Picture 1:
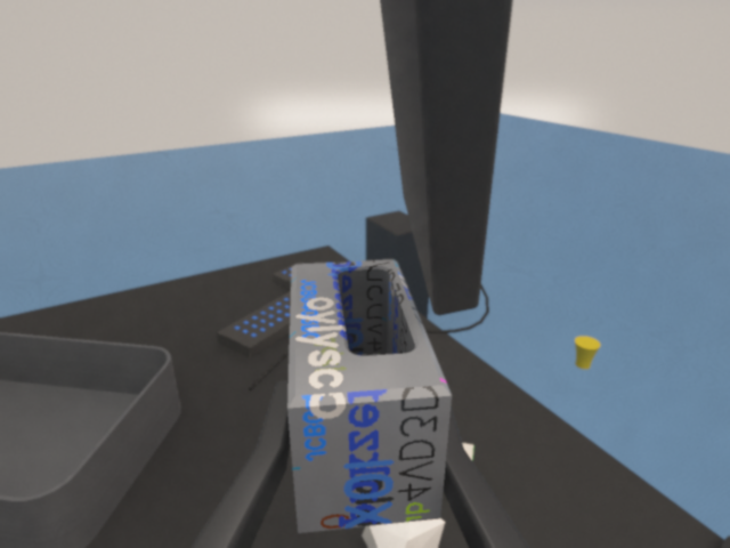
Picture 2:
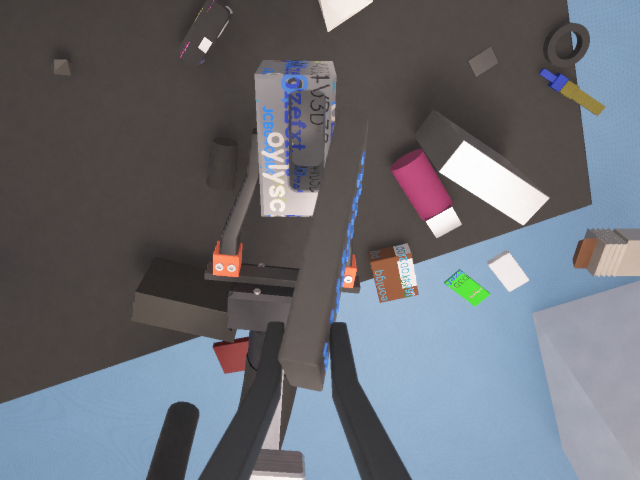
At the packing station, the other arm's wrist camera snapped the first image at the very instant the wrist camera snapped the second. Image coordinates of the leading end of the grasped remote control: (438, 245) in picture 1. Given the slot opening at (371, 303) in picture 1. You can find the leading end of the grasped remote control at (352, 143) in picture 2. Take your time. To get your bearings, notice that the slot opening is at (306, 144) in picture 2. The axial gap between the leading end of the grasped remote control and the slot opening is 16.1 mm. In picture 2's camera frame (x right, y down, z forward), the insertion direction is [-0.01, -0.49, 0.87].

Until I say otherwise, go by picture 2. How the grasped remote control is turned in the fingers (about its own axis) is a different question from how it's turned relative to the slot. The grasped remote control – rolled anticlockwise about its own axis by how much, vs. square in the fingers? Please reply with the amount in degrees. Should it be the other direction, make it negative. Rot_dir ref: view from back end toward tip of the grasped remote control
3

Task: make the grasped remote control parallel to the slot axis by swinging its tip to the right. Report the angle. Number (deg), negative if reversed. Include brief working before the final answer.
Tip at (352, 143)
50 mm back along its center line: (332, 234)
If it were straight, that would be at (363, 186)
The difference has a component of 33.8 px to the left
At about 2.51 px/mm, that's 33.8 / 2.51 = 13.5 mm
Its back end leans asin(13.5 / 50) = 16° that way, so its tip points to the right
Answer: -16

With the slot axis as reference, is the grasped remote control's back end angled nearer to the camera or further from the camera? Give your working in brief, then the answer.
If it were straight, the grasped remote control would be seen about 19° from end-on
It's seen about 50° from end-on
Its back end leans 50 - 19 = 31° further from the camera, so its tip points nearer to the camera
Answer: Further

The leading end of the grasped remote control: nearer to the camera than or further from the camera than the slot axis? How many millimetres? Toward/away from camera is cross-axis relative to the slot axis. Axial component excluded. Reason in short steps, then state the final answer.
Picture 2: tip at (352, 143), slot at (306, 144)
Picture 1: tip at (438, 245), slot at (371, 303)
Let g be the gap along the axis, d the offset away from picture 2's camera, and s the offset to the right in picture 2
s ≈ 22.3 mm
In picture 2 it looks -0.9 mm out along the axis: 0.31 g + 0.94 d - 0.14 s = -0.9
In picture 1 it looks 18.3 mm out along the axis: 0.87 g - 0.48 d + 0.13 s = 18.3
Solving: g = 16.1 mm, d = -2.9 mm
Answer: 2.9 mm nearer
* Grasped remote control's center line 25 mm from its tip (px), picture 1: (436, 195)
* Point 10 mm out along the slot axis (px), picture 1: (371, 275)
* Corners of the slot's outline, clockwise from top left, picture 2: (288, 91), (326, 91), (323, 191), (289, 190)
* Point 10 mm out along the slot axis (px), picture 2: (306, 150)
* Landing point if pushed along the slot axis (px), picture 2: (349, 133)
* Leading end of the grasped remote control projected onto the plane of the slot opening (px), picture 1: (435, 291)

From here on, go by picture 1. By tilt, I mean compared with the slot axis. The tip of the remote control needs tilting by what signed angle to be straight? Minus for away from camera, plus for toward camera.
+34°

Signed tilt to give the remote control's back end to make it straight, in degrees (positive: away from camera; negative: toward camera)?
+34°

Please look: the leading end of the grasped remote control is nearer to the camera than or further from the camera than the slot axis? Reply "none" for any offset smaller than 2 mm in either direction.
Further

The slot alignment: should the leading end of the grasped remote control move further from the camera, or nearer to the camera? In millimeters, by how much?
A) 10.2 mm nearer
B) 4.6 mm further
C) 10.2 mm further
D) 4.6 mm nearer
A
